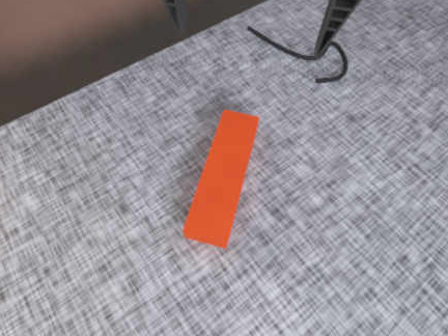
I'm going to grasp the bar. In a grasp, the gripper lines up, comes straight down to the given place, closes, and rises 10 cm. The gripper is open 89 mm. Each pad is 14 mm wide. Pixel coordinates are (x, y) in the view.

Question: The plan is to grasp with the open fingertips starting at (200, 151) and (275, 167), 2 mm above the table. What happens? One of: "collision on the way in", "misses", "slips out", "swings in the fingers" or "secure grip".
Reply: secure grip
